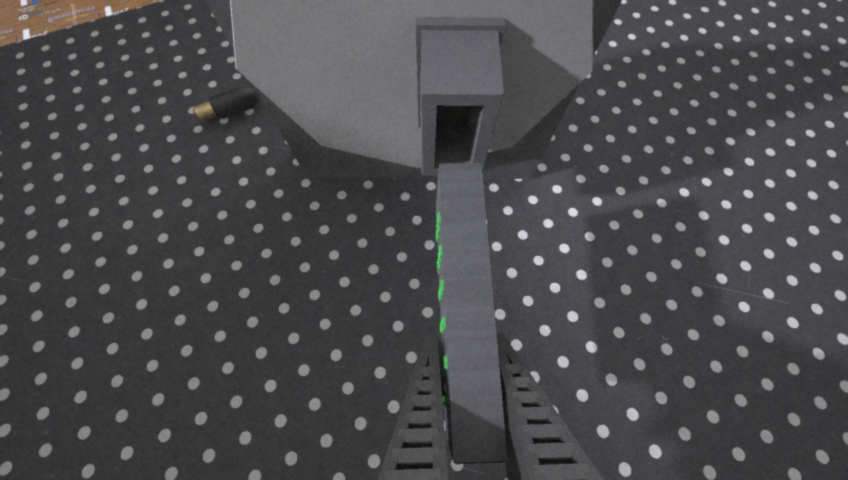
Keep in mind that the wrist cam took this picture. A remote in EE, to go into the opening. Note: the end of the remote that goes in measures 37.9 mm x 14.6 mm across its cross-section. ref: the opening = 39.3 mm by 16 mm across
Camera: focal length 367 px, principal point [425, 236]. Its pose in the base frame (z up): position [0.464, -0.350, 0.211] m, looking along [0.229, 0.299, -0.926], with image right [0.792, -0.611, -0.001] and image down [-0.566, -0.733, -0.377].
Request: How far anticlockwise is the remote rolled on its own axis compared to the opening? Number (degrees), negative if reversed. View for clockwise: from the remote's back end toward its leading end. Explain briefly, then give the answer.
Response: Across its leading end, its midline runs from [438, 186] to [472, 185]
Matched to the opening, that would run from [438, 186] to [472, 185]
So it's rolled about 0°
So: 0

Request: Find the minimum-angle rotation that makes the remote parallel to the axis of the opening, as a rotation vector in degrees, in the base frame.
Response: [-3, 3, -2]

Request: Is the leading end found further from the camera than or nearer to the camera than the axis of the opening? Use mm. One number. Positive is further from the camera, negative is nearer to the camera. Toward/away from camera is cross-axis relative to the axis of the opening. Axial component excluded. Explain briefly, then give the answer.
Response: Leading end at [455, 186], opening at [456, 141]
Gap along the axis ≈ 14.1 mm
Pushed straight in, it lands at [455, 156]
Its miss has a component of 14.3 px further from the camera
Scale that way ≈ 1.51 px/mm
Offset = 14.3 / 1.51 = 9.5 mm
So: 9.5

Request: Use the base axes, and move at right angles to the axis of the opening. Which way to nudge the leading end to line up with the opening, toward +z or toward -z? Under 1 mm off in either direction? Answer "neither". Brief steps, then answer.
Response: Move to the right ≈ 0.5 mm, along [0.78, -0.62, 0.09]
Move further from the camera ≈ -9.4 mm, along [0.07, -0.06, -1.00]
z: 0.5 × 0.09 + -9.4 × -1.0 = 9.4 mm
So: +z

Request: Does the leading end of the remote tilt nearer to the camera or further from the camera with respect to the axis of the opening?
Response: nearer

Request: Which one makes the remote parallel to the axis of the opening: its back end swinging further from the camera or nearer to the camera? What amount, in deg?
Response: nearer, 5°

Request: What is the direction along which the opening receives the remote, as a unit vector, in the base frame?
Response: [0.62, 0.78, 0.00]

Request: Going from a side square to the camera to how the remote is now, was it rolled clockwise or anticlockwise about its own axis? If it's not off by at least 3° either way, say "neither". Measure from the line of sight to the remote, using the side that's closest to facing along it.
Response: clockwise

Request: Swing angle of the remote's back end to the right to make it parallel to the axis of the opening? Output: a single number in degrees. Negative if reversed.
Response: -2

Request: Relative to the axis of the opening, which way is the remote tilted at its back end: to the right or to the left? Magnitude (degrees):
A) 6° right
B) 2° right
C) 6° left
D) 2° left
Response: B
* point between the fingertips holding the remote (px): [463, 345]
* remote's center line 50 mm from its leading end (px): [463, 315]
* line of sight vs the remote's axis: 65°
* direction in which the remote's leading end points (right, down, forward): [-0.03, -0.95, 0.31]
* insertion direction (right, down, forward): [0.01, -0.93, 0.38]
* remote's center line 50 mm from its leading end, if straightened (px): [458, 314]
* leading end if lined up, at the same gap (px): [456, 173]
